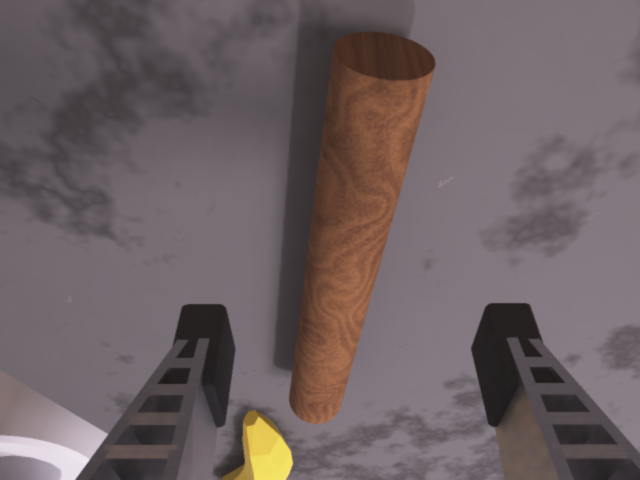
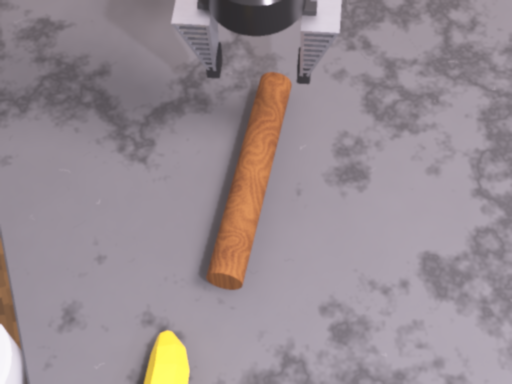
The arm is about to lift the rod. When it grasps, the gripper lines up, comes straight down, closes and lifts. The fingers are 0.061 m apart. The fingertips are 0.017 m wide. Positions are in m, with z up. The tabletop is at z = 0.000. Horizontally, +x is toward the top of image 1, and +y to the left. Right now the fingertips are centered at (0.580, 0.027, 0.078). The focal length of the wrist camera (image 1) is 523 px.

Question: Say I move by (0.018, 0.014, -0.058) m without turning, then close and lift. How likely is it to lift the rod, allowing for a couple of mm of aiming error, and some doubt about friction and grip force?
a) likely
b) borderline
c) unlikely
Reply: c

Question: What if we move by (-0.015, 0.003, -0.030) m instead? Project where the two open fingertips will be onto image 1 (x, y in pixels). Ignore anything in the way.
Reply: (239, 276) and (436, 275)

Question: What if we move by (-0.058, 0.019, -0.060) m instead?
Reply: (220, 289) and (369, 289)

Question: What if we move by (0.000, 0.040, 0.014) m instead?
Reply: (49, 377) and (315, 377)

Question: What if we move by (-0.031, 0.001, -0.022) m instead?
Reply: (249, 327) and (440, 327)

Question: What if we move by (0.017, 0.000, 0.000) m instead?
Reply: (222, 283) and (493, 282)

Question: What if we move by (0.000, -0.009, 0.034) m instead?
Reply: (256, 465) and (557, 465)

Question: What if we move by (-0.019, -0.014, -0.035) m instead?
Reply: (295, 272) and (485, 271)
